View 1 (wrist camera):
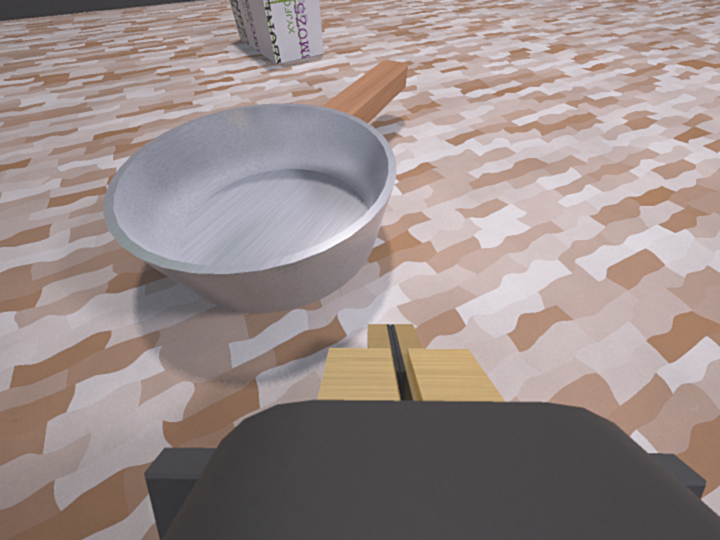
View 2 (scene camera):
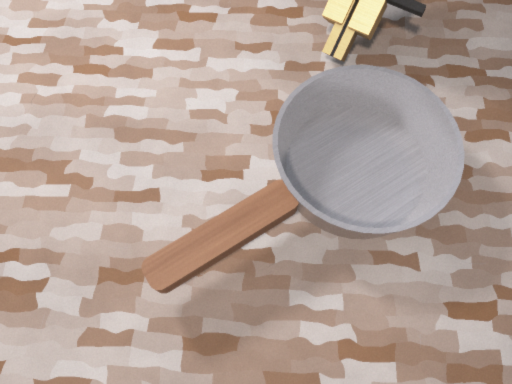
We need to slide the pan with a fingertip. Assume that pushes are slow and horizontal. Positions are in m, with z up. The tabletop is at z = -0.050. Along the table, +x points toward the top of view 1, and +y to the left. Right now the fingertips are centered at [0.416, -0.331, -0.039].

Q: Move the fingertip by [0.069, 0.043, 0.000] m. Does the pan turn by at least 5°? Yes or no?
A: No

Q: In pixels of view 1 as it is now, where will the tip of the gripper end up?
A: [298, 218]

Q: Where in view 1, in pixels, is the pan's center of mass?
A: [283, 198]

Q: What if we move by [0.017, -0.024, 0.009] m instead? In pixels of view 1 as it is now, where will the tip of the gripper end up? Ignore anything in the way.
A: [450, 294]
